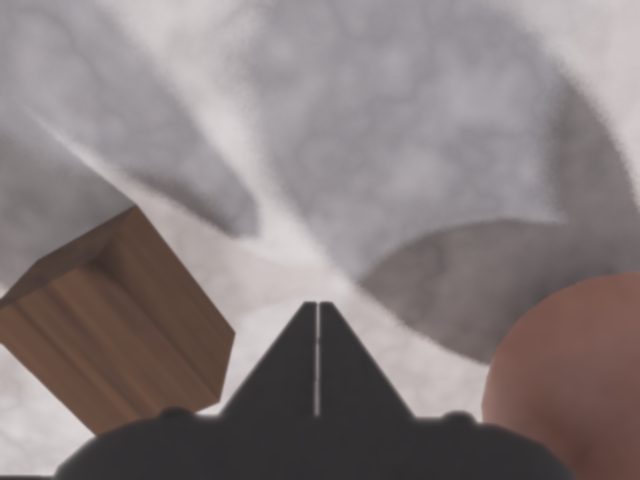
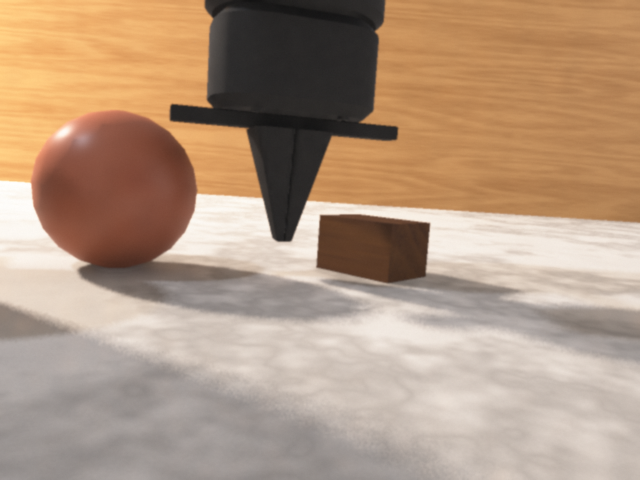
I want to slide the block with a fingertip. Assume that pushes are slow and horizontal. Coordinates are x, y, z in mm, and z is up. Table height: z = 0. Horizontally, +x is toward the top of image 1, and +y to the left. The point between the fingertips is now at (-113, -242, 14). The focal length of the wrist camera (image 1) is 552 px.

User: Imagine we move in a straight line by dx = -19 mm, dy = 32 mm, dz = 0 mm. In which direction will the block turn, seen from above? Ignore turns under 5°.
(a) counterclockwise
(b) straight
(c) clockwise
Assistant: c

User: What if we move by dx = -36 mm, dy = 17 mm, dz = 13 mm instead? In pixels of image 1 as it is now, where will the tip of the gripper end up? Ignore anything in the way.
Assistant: (242, 479)

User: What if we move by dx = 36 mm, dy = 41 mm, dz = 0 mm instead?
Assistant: (105, 159)

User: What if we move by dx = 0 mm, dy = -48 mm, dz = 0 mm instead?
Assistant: (537, 318)
